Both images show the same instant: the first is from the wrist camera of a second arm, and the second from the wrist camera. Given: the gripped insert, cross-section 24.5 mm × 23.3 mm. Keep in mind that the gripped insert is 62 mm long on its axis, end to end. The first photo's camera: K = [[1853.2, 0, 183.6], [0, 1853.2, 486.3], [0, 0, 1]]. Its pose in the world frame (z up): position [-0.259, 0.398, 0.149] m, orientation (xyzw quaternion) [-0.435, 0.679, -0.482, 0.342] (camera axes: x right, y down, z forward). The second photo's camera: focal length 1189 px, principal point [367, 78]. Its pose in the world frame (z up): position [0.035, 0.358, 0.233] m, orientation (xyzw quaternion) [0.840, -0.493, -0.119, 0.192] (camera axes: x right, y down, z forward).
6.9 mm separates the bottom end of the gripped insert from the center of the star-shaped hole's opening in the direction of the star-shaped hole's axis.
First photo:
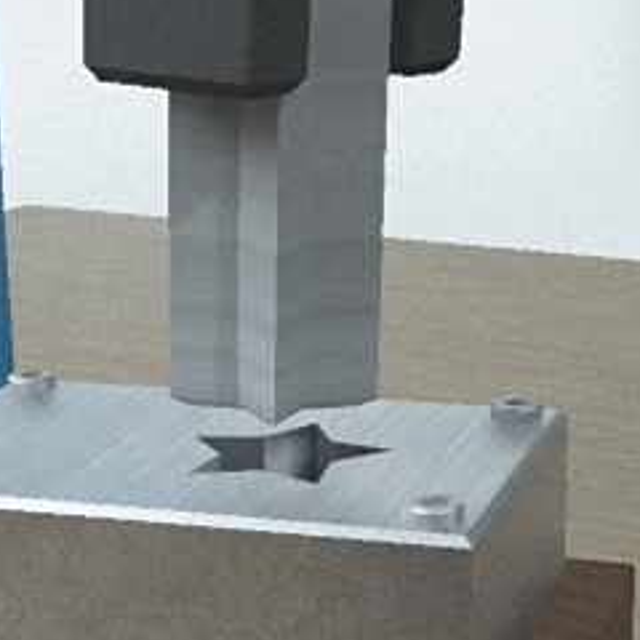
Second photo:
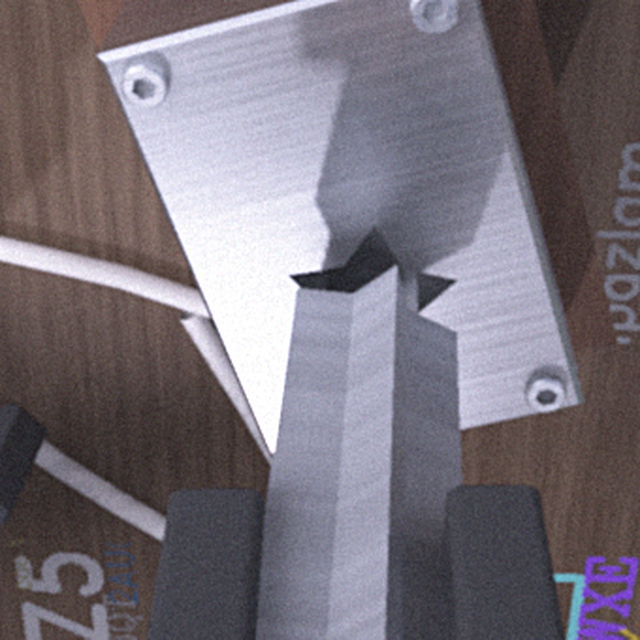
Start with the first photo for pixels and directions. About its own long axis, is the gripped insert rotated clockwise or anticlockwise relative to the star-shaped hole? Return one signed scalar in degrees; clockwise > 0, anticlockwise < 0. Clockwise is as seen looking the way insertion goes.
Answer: 16

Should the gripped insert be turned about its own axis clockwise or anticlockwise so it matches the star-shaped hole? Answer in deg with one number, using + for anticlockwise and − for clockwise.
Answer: 16

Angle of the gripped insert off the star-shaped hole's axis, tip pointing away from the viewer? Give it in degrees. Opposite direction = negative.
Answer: 4

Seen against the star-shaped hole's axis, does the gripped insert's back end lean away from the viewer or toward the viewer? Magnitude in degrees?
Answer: 4° toward

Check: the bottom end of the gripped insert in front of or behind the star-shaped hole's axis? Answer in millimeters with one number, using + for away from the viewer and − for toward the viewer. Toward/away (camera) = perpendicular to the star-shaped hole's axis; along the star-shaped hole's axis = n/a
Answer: 0

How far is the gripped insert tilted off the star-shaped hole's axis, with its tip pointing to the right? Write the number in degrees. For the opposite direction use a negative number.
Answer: -2

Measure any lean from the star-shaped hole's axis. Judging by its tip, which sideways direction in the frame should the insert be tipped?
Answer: Right

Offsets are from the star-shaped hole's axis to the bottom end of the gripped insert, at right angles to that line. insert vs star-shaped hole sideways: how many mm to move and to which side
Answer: 1 mm, right

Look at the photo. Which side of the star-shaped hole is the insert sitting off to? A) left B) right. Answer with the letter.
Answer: A

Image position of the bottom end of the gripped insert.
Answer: [272, 397]

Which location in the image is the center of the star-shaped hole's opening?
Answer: [281, 452]

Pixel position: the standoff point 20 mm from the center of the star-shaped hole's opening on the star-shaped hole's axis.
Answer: [276, 290]

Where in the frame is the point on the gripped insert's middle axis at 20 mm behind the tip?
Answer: [275, 234]

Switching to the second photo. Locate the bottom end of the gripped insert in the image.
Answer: [369, 324]

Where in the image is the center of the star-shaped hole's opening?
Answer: [371, 300]

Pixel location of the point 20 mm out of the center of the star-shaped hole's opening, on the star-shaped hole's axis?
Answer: [370, 388]

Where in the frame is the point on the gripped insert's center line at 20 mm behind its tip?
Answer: [363, 426]

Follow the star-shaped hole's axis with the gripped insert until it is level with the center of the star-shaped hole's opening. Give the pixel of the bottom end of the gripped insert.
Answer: [369, 295]

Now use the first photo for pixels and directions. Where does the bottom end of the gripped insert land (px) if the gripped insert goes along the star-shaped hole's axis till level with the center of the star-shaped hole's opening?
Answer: [274, 452]
